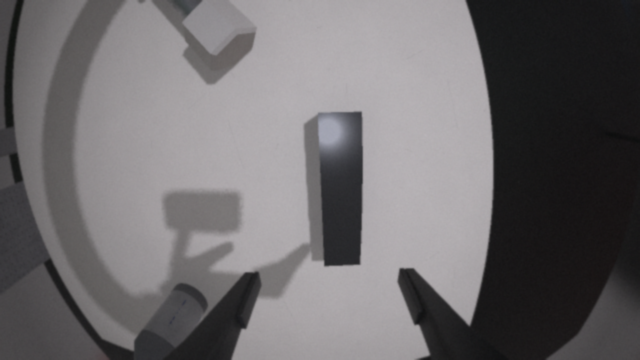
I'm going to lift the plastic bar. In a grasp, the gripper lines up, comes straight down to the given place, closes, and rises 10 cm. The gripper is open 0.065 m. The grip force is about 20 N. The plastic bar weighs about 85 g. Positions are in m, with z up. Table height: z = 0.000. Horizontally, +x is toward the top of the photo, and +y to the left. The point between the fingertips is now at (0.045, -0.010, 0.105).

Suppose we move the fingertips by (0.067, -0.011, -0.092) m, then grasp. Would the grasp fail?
No.
